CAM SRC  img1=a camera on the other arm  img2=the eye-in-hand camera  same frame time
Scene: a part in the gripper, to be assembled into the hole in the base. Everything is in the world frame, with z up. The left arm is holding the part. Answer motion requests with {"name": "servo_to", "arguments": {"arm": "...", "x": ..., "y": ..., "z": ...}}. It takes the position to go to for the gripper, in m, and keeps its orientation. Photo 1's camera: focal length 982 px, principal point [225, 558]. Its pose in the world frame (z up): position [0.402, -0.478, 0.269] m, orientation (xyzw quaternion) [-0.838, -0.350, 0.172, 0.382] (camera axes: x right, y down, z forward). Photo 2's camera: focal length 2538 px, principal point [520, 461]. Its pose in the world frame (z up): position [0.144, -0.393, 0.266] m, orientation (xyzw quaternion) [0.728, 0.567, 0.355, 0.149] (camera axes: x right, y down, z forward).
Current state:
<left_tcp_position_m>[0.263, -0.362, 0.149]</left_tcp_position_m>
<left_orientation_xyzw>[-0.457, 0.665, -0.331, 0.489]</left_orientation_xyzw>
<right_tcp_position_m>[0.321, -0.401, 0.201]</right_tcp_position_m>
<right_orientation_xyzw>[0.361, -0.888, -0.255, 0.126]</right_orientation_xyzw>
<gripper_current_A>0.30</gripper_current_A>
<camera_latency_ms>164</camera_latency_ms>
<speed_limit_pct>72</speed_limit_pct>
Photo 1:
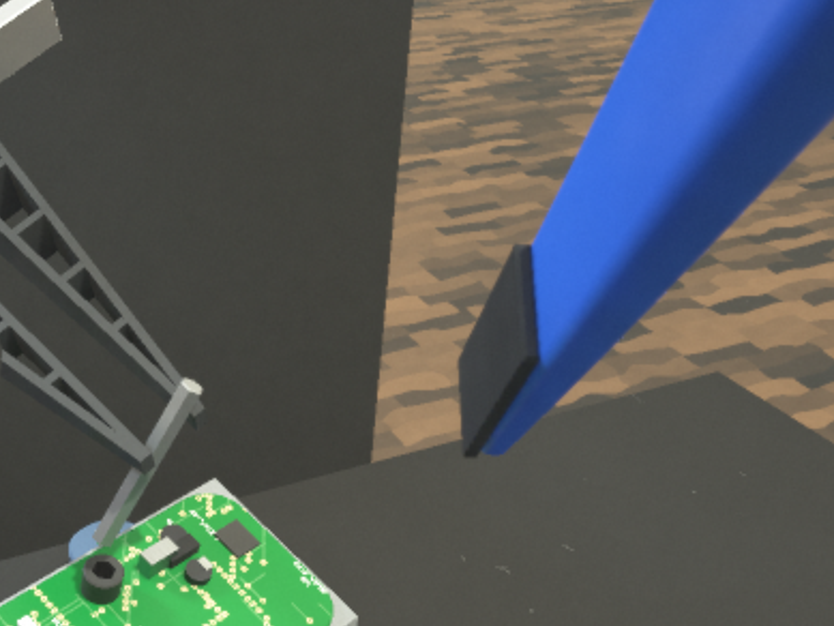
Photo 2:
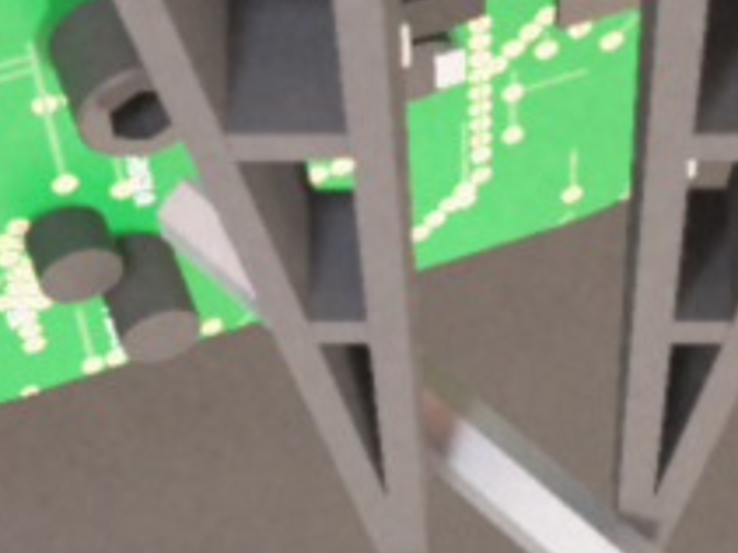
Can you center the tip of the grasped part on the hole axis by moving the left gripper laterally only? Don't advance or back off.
{"name": "servo_to", "arguments": {"arm": "left", "x": 0.265, "y": -0.362, "z": 0.148}}
